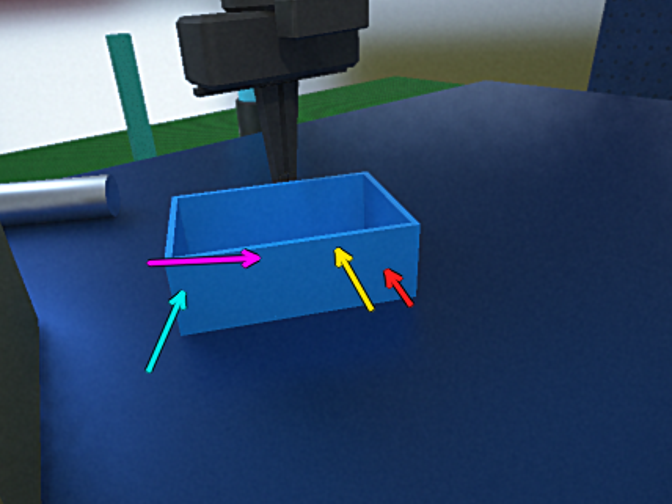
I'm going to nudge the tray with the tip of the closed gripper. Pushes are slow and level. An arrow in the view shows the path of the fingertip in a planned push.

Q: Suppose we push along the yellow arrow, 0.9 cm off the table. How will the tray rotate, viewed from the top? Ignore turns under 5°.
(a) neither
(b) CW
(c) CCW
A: c
